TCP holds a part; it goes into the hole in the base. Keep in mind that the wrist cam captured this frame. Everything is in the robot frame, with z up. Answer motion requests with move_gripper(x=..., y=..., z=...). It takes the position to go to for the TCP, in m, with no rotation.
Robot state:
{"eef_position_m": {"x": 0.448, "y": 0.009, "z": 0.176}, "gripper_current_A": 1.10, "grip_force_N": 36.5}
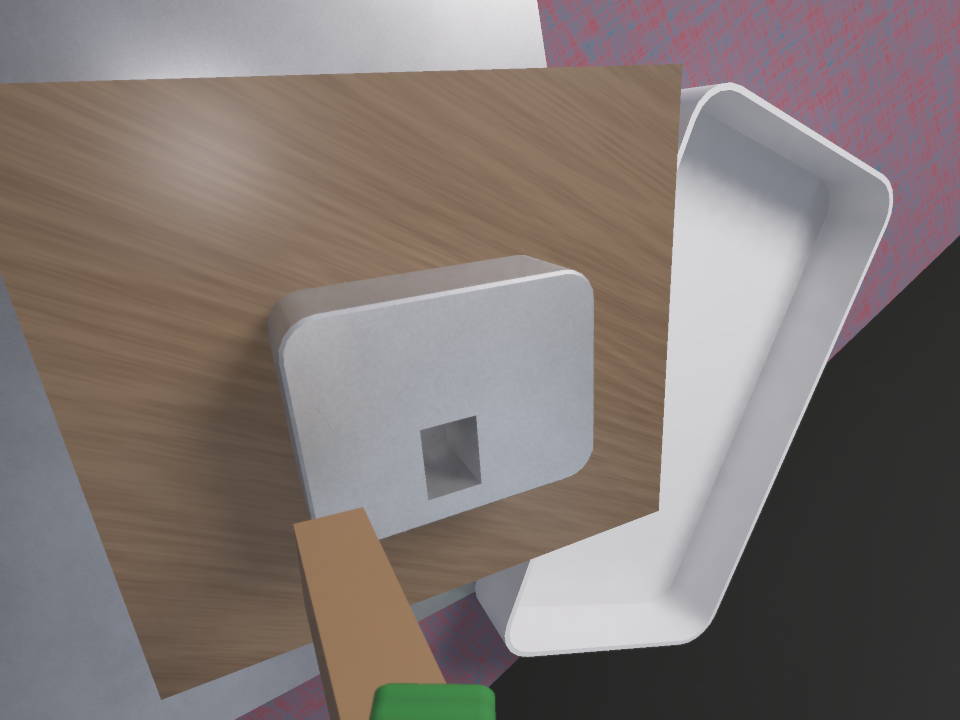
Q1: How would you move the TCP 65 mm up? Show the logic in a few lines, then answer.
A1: Now at {"x": 0.448, "y": 0.009, "z": 0.176}
Move by {"x": 0.000, "y": 0.000, "z": 0.065}
x: 0.448 + 0.000 = 0.448
y: 0.009 + 0.000 = 0.009
z: 0.176 + 0.065 = 0.241
Answer: move_gripper(x=0.448, y=0.009, z=0.241)
